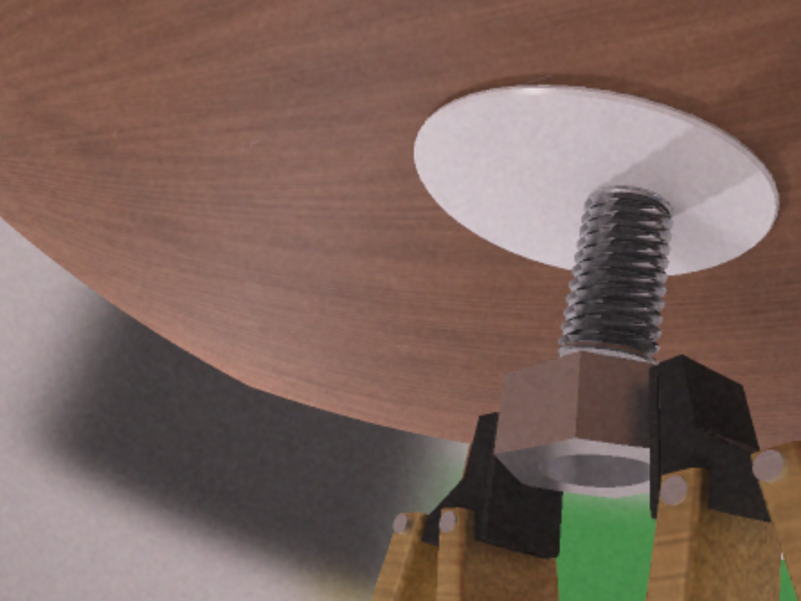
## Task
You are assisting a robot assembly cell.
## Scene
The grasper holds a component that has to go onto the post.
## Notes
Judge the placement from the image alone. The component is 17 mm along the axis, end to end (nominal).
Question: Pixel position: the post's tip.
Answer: (606, 362)
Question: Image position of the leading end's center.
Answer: (600, 392)
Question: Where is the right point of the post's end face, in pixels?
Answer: (653, 368)
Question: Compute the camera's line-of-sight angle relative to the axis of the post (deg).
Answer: 75
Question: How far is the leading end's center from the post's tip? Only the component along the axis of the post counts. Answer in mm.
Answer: 6.5 mm
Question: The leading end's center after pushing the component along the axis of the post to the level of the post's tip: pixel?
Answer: (605, 361)
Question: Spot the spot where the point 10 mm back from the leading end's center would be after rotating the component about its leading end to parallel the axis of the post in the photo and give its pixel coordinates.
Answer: (593, 440)
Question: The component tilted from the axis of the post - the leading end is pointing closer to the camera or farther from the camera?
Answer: Farther
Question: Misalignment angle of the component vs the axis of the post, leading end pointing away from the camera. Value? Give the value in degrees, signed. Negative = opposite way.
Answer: 12
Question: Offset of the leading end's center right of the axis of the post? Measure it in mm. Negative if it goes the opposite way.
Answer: -0.2
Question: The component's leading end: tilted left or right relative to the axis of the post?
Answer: Left
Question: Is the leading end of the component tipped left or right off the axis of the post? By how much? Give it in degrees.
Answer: 6 degrees left
